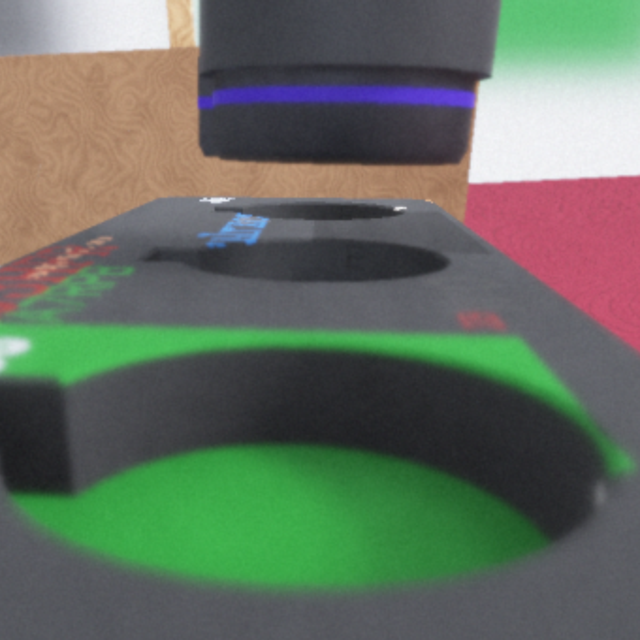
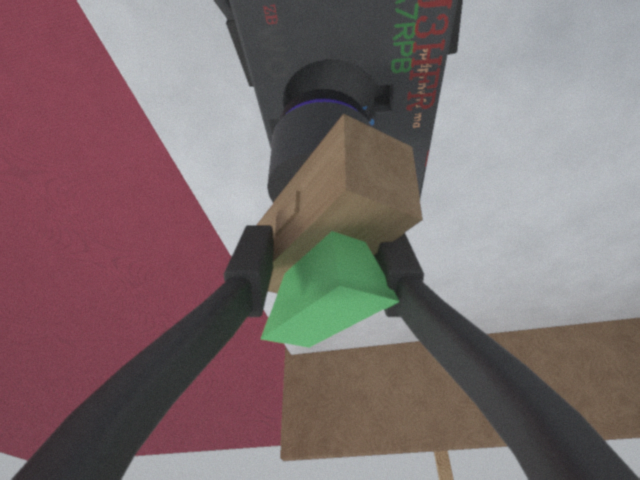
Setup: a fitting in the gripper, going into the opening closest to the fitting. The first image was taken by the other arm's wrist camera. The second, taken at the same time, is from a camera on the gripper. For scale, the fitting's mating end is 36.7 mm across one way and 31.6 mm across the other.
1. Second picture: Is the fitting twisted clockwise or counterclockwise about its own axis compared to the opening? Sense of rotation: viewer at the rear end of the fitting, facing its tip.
Clockwise
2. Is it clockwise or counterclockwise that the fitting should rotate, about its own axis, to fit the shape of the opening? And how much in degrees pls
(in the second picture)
36° counterclockwise
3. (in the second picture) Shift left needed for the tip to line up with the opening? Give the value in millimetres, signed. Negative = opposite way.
-2.7
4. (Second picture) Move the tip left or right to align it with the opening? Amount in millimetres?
2.7 mm right
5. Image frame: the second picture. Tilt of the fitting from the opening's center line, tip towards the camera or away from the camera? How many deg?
1° towards
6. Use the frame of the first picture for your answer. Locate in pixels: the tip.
(337,161)
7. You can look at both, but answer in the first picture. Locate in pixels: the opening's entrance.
(313,256)
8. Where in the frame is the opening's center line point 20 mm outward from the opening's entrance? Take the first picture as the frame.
(319,92)
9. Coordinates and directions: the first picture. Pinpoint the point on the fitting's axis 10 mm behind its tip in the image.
(343,73)
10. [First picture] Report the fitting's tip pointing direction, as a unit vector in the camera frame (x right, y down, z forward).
[-0.01, 0.92, 0.39]
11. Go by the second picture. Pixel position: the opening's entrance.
(331,103)
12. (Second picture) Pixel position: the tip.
(323,124)
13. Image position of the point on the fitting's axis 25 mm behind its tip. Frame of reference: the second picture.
(323,179)
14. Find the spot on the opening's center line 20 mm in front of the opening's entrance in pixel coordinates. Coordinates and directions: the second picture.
(331,141)
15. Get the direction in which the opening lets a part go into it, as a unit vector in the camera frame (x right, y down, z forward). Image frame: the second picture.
[0.00, -0.84, 0.54]
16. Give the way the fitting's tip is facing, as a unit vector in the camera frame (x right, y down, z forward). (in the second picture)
[0.01, -0.85, 0.53]
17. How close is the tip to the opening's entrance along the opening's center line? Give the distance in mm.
12.1 mm
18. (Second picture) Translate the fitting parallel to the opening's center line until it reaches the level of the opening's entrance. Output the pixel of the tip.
(323,102)
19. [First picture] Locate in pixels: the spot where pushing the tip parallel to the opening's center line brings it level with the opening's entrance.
(333,257)
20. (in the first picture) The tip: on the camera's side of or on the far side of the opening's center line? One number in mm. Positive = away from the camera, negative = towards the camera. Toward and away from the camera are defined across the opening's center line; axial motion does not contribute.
-0.6
